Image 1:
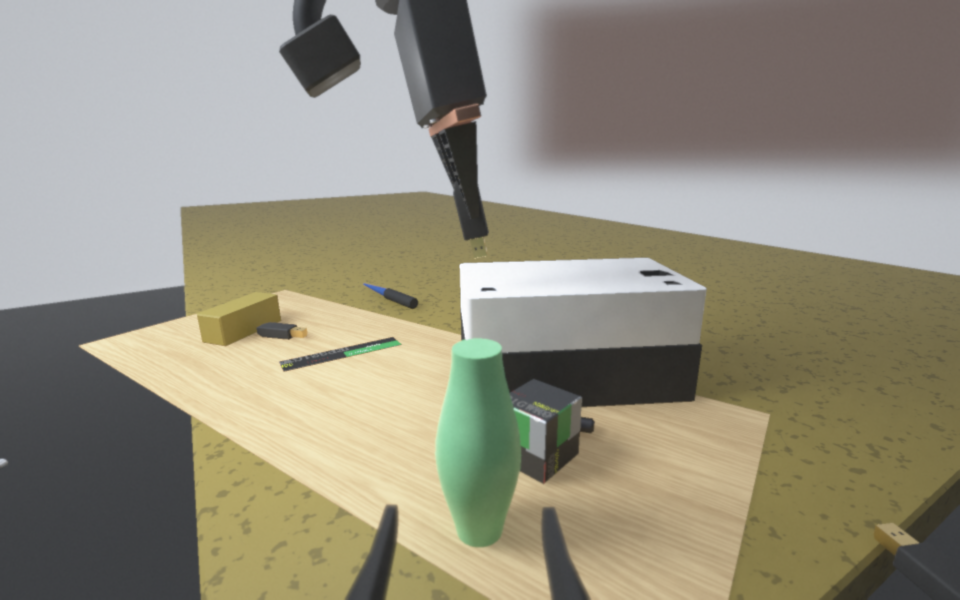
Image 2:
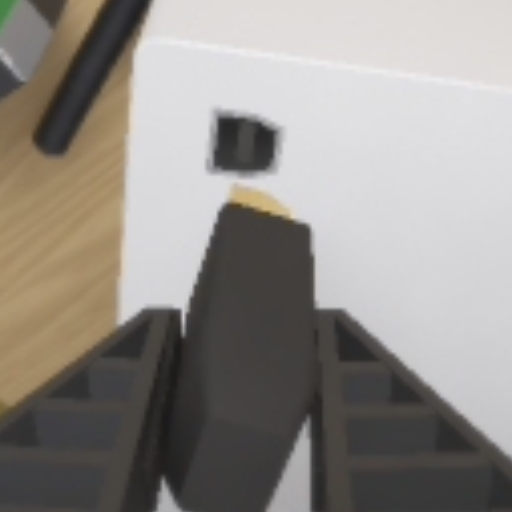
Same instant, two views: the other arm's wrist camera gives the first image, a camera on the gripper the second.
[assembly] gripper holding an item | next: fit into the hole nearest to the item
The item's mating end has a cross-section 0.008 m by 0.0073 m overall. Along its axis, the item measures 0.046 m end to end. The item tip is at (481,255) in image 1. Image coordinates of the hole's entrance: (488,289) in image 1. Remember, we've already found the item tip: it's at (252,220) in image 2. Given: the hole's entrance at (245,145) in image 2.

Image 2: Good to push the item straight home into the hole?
Not yet. Tilt the item's rear end 12° to the far side, pivoting on its tip. Twist it 10° counterclockwise, as seen from its rear end. Shift the item 2.1 mm left and 3.9 mm to the far side. Then guide it straight in.
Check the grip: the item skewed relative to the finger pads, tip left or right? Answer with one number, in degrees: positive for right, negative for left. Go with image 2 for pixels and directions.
0
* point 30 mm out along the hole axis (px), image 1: (487,241)
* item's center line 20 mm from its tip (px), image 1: (473,223)
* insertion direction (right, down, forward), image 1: [0.02, 0.95, 0.30]
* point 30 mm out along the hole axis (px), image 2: (225,295)
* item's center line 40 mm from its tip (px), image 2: (237,429)
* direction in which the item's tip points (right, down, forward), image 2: [-0.01, -0.31, 0.95]
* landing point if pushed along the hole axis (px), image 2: (263,124)
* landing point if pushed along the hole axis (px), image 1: (481,288)
